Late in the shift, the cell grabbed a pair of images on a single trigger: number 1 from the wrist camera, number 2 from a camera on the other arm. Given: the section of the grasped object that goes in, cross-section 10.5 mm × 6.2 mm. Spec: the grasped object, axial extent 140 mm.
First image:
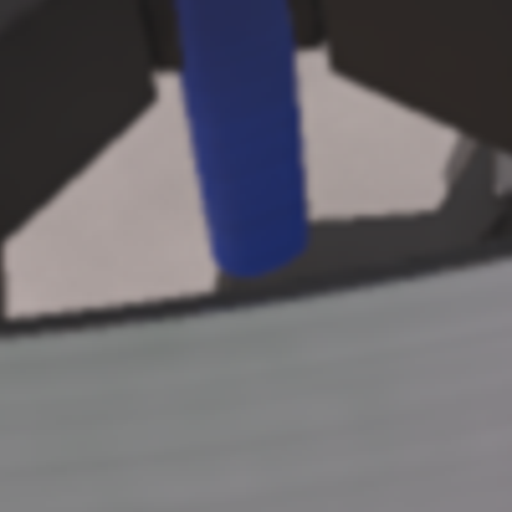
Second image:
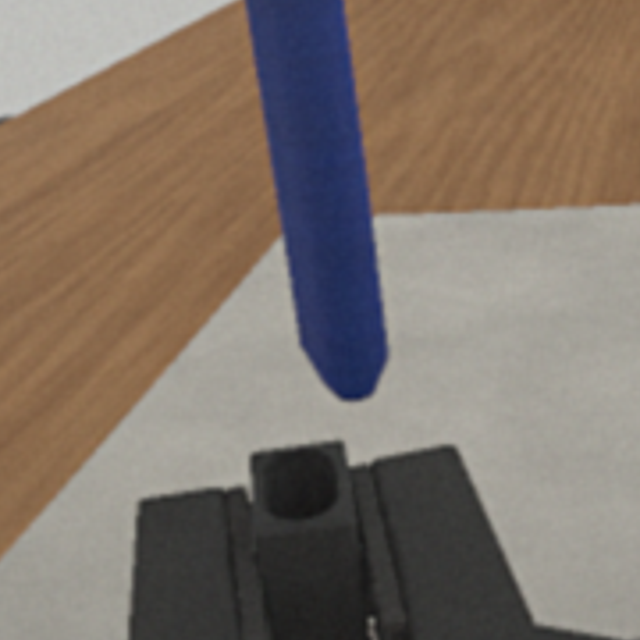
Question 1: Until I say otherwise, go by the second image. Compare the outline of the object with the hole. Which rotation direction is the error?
Counterclockwise

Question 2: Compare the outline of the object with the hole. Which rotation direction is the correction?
Clockwise

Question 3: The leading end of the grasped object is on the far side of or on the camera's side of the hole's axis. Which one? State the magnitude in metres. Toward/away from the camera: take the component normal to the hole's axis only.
Far side, 0.0007 m

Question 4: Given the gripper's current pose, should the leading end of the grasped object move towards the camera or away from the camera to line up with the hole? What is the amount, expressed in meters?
Towards, 0.0007 m
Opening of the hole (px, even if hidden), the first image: (273,341)

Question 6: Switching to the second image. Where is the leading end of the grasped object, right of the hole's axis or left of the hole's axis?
Right

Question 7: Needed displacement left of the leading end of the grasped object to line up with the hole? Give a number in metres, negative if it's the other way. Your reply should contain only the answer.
+0.0059
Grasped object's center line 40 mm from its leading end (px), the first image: (237,69)

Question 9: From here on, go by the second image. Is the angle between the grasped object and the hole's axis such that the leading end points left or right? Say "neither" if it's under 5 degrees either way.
neither
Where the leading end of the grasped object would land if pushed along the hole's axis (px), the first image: (268,293)
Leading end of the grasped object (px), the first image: (262,257)
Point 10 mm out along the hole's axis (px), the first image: (267,306)
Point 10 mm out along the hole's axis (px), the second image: (285,397)
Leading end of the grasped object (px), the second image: (348,385)
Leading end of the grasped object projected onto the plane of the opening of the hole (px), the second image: (360,470)
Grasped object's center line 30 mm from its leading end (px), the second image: (305,78)
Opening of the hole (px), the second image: (300,483)
